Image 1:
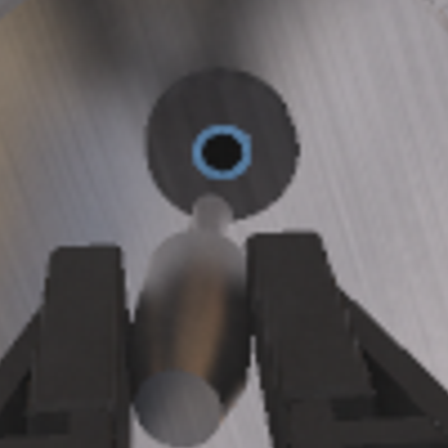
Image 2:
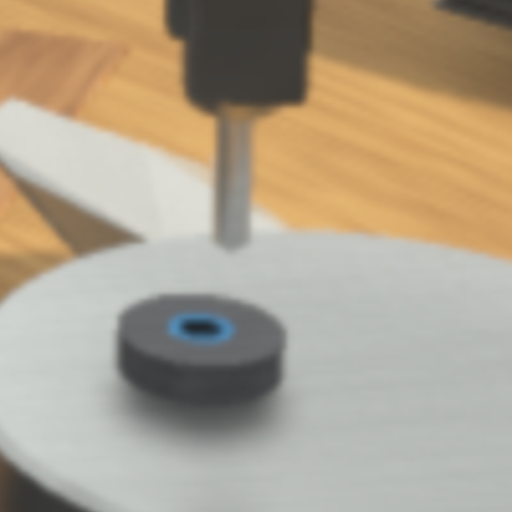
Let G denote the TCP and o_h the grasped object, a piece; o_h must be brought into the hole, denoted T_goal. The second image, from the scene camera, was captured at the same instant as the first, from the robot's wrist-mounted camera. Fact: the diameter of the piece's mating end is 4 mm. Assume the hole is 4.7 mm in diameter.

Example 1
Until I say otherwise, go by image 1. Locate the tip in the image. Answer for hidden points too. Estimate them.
(211, 209)

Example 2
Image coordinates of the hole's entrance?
(222, 152)

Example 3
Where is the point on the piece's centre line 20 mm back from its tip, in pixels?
(198, 289)

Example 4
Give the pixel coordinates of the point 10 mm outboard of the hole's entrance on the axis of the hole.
(228, 184)

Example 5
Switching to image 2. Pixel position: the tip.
(230, 243)

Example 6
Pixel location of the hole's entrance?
(201, 328)

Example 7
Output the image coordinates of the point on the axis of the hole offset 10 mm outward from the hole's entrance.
(205, 244)

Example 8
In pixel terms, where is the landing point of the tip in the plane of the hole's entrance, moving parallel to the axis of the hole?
(225, 337)

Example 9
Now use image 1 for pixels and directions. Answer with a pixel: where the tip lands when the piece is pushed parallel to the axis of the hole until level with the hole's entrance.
(205, 172)

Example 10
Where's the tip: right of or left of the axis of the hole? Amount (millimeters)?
2 mm left

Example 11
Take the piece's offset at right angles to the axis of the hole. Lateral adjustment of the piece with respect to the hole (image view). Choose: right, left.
Right

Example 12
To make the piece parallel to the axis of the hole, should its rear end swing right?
Yes

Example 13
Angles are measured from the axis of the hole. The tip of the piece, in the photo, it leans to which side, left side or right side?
right

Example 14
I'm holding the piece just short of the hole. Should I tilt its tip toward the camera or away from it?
Toward the camera.

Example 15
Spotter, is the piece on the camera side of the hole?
No

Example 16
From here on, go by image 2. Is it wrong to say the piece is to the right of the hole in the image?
No

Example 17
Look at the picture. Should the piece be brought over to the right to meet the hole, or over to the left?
left
